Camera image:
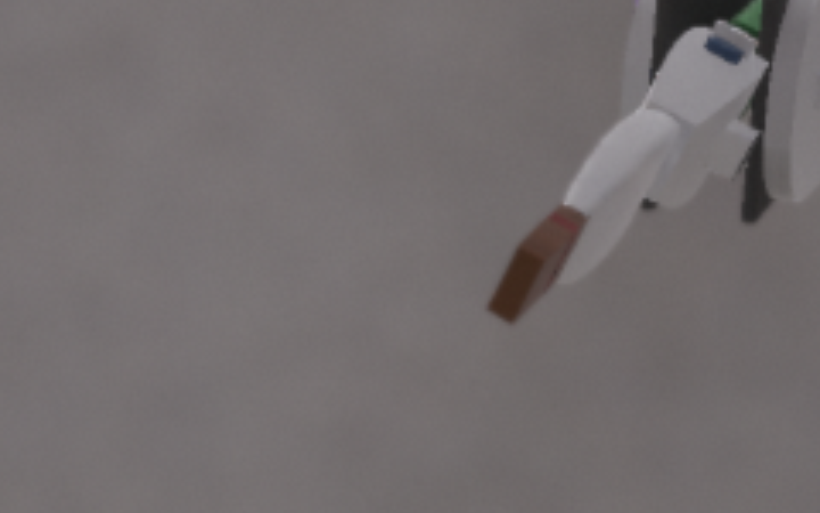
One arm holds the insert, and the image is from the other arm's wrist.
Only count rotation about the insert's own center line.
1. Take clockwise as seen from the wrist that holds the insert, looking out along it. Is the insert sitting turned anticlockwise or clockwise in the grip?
anticlockwise
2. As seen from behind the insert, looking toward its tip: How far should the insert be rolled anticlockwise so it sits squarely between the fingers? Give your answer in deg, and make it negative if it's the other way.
-22.9
